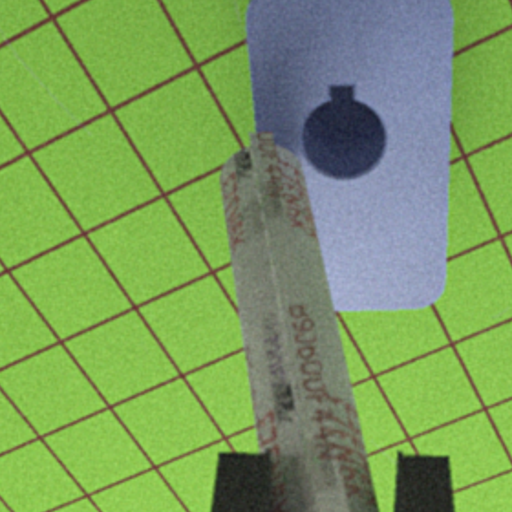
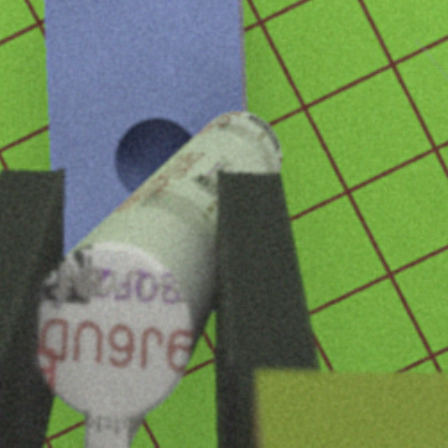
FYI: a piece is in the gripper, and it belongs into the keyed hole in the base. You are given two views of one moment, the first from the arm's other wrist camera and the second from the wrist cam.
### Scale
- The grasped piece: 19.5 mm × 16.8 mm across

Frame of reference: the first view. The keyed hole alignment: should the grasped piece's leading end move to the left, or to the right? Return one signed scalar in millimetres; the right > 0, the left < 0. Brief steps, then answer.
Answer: Leading end at x=261, y=177, keyed hole at x=343, y=139
Gap along the axis ≈ 8.4 mm
Pushed straight in, it lands at x=264, y=158
Its miss has a component of 78.0 px to the left
Scale that way ≈ 4.93 px/mm
Offset = 78.0 / 4.93 = 15.8 mm
Answer: 15.8
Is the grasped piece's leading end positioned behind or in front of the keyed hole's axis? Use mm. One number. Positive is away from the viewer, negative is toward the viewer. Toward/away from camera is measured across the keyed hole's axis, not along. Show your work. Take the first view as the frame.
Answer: The first view: leading end at x=261, y=177, keyed hole at x=343, y=139
The second view: leading end at x=239, y=155, keyed hole at x=157, y=162
Let g be the gap along the axis, d the offset away from the first view's camera, and s the offset to the right in the first view
s ≈ -15.8 mm
In the first view it looks 7.5 mm out along the axis: 0.42 g + 0.9 d + 0.07 s = 7.5
In the second view it looks -2.6 mm out along the axis: 0.35 g - 0.94 d + 0.01 s = -2.6
Solving: g = 8.3 mm, d = 5.7 mm
Answer: 5.7
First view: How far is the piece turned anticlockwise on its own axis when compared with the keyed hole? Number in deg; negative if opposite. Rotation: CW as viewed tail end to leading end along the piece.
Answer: -3
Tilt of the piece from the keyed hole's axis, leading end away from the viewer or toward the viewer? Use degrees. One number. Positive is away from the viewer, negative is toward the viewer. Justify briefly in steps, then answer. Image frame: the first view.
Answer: If it were straight, the piece would be seen about 27° from end-on
It's seen about 38° from end-on
Its tail end leans 38 - 27 = 11° away from the viewer, so its leading end points toward the viewer
Answer: -11
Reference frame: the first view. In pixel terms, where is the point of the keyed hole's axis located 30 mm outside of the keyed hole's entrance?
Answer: x=343, y=212
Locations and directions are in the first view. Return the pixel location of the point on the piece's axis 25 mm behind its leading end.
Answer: x=277, y=261
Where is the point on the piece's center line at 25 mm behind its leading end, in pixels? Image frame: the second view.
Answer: x=220, y=181
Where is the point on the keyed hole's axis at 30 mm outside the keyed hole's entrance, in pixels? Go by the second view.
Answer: x=150, y=226
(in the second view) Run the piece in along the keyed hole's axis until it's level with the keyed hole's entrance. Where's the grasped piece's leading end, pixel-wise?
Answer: x=237, y=140
